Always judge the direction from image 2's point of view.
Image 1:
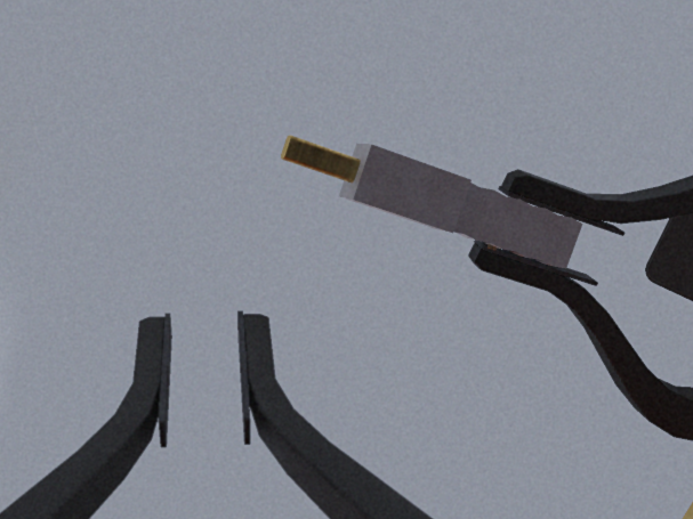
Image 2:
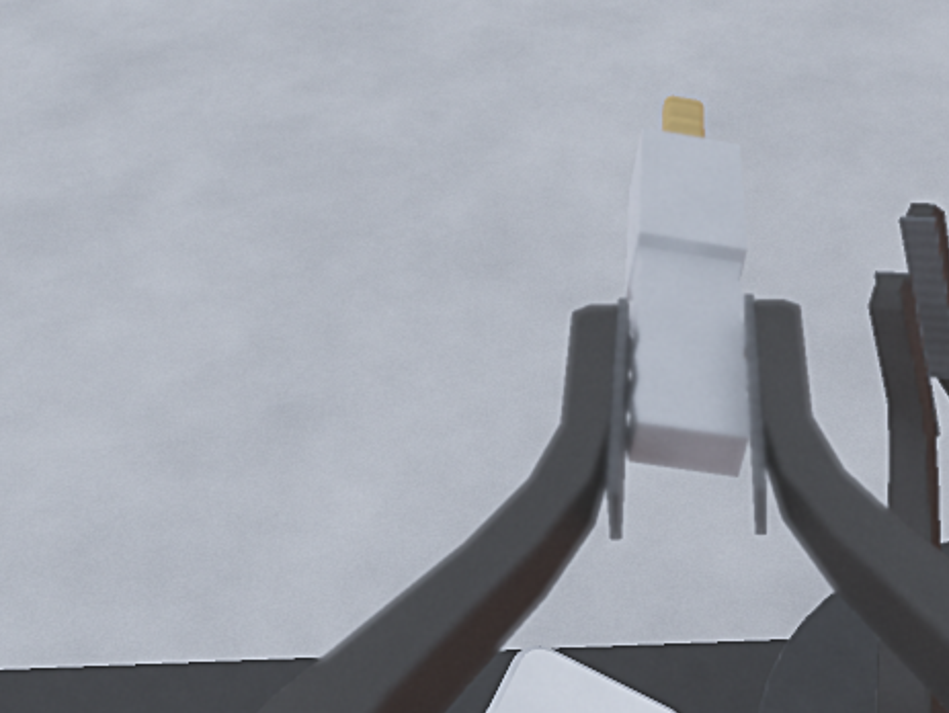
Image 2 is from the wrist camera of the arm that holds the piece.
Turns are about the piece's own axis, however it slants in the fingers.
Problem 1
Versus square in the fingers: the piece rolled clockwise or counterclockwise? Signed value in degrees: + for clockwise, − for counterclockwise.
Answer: 13.2
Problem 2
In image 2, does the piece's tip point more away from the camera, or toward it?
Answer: away
